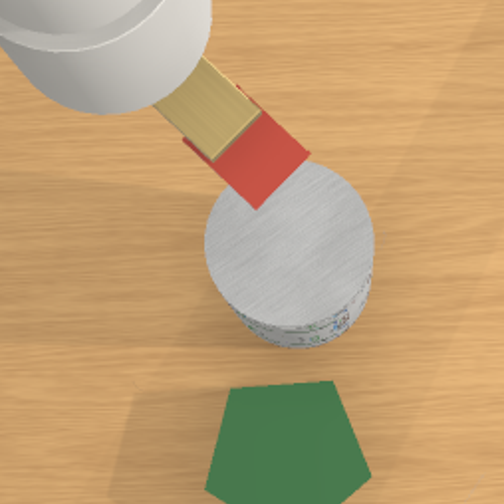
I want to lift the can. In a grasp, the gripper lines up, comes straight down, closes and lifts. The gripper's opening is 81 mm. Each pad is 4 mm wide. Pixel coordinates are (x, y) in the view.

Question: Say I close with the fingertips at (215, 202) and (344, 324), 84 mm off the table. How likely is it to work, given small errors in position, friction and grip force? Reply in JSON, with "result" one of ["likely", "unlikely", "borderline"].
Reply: {"result": "likely"}
